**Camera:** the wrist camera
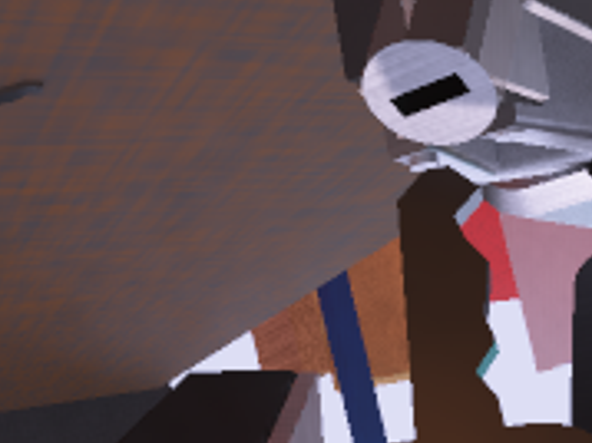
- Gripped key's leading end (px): [438, 175]
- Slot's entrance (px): [429, 95]
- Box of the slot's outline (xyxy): [388, 72, 471, 117]
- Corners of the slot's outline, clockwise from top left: [388, 99], [456, 72], [471, 91], [404, 117]
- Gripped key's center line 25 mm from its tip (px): [461, 413]
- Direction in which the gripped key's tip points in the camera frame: [-0.08, -0.91, 0.41]
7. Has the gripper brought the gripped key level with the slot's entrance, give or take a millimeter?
No
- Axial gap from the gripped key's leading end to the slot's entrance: 11.7 mm
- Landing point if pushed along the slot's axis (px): [459, 83]
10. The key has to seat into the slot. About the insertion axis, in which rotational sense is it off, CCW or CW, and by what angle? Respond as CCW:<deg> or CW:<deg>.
CW:24.5
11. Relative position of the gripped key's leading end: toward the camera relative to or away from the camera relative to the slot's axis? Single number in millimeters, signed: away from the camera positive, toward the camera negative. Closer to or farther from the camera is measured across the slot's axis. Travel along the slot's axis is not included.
-2.6
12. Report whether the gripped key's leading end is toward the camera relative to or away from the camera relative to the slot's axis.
Toward
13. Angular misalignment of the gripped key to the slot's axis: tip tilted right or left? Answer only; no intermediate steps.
Left
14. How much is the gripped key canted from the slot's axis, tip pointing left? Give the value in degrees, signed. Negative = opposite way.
+14.6
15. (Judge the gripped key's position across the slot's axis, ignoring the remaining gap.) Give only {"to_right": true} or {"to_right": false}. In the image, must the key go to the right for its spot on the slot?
{"to_right": false}
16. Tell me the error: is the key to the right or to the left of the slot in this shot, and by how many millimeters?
To the right, 2.6 millimeters
